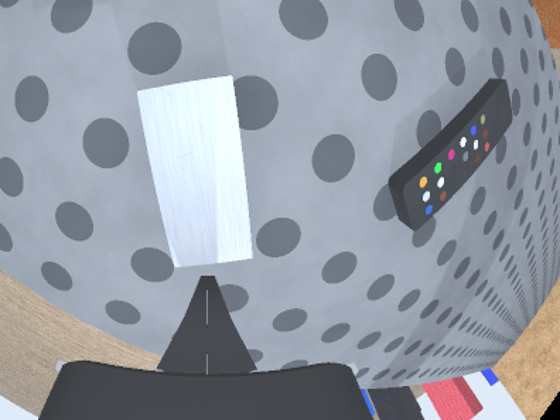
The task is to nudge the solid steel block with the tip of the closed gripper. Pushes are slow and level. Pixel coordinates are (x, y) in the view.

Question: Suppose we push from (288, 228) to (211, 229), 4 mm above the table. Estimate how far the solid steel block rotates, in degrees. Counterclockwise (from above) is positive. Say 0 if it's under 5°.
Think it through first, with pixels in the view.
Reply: In the view, it goes mostly left.
The center of mass is at (200, 176).
The push's line passes below the center of mass.
Pushing left, below the center of mass, turns it clockwise.
Answer: -26
